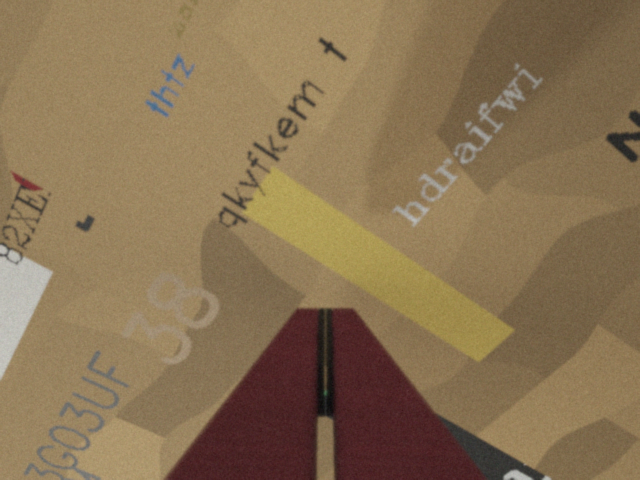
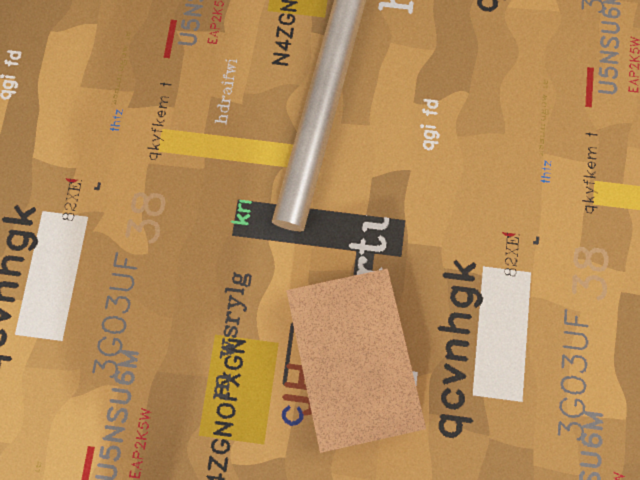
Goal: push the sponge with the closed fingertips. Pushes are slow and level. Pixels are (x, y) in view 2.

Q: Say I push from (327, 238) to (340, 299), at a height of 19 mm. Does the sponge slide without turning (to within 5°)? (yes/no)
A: yes
